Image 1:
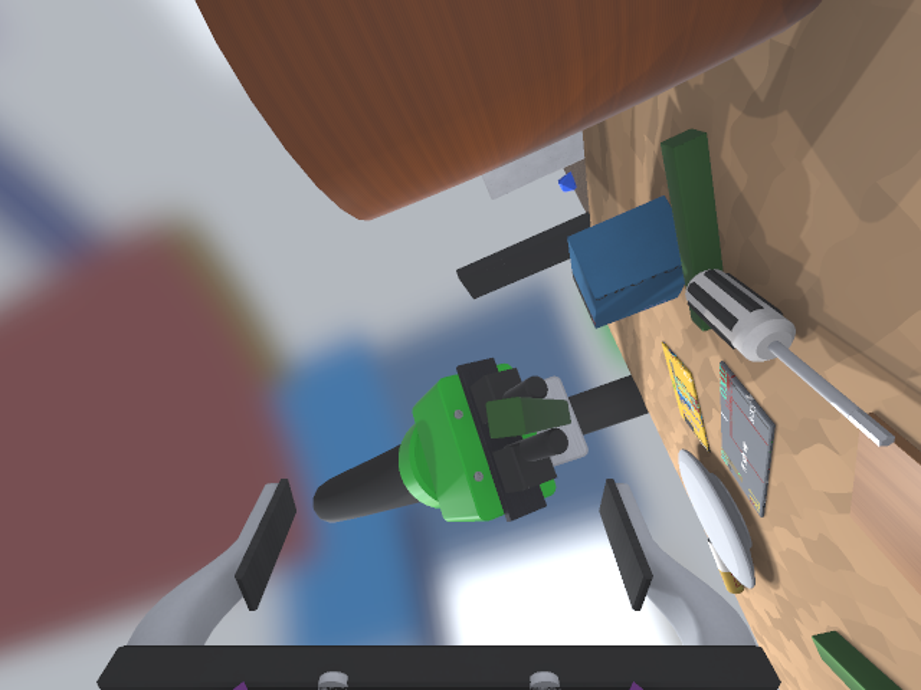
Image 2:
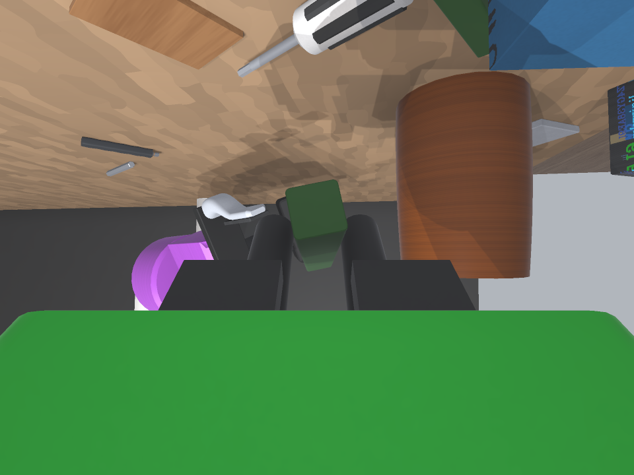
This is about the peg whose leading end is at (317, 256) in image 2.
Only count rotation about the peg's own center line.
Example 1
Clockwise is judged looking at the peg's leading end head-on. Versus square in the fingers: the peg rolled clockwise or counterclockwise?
clockwise

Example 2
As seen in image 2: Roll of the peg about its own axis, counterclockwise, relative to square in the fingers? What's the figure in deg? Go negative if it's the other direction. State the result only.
+12

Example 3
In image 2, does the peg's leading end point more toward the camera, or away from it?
away

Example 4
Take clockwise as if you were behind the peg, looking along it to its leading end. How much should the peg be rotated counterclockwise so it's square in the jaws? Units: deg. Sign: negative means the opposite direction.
-12
